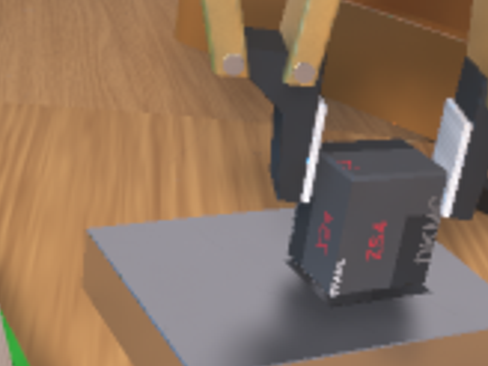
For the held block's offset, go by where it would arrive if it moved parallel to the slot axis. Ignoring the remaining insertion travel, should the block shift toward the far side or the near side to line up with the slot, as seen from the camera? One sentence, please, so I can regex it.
It should shift toward the far side.
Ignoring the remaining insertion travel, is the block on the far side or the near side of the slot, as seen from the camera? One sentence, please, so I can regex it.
It is on the near side.
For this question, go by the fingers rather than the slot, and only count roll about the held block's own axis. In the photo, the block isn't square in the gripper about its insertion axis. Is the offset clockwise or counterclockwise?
Counterclockwise
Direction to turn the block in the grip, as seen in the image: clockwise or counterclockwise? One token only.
clockwise
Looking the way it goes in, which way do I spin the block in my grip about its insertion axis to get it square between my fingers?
Clockwise
